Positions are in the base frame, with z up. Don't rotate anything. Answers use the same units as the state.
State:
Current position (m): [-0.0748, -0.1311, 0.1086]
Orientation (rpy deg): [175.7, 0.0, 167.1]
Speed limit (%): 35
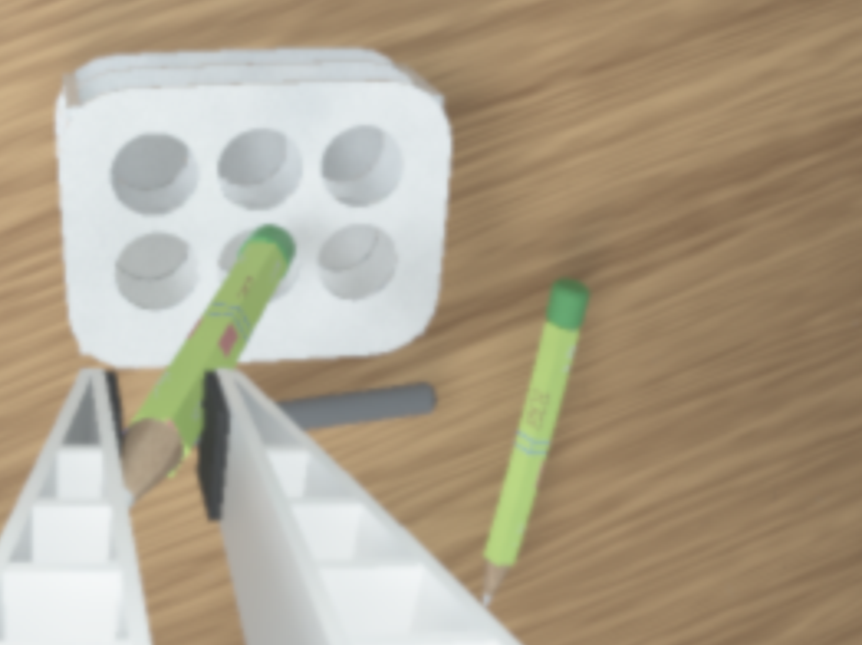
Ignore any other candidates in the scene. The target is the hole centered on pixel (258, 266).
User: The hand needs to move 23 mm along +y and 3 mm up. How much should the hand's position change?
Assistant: [0.0000, 0.0230, 0.0030]
